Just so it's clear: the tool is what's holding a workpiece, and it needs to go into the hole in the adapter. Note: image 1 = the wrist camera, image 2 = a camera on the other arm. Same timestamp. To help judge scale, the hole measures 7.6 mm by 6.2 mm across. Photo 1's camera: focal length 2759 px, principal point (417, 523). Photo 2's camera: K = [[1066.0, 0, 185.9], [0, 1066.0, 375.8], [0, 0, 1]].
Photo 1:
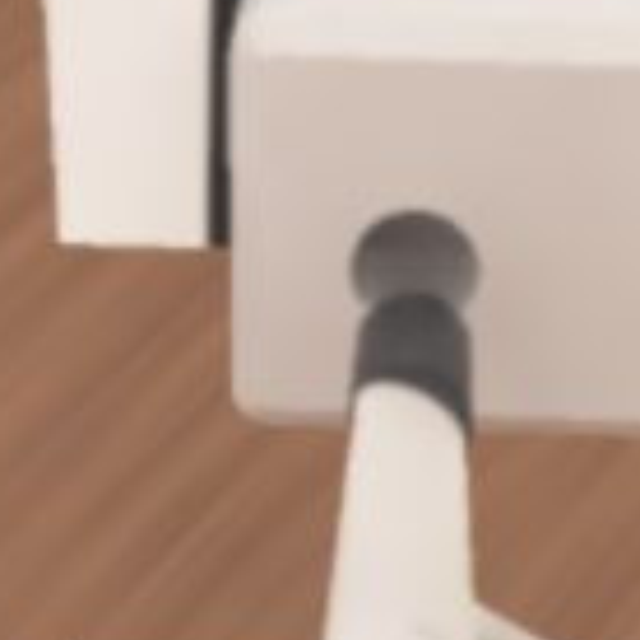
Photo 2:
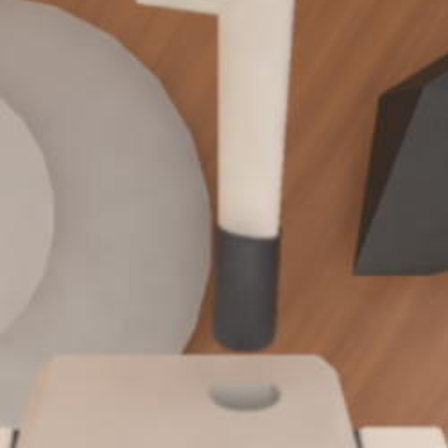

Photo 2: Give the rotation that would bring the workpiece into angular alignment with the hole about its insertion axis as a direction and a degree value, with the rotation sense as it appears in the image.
anticlockwise 30 deg
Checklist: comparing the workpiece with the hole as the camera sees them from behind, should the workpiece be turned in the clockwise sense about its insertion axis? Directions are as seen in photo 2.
No
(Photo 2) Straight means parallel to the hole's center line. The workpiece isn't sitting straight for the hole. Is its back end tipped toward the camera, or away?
Toward
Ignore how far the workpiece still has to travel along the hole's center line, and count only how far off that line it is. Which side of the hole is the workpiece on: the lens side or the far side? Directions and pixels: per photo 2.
the far side
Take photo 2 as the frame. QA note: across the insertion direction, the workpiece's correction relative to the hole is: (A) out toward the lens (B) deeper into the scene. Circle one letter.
A
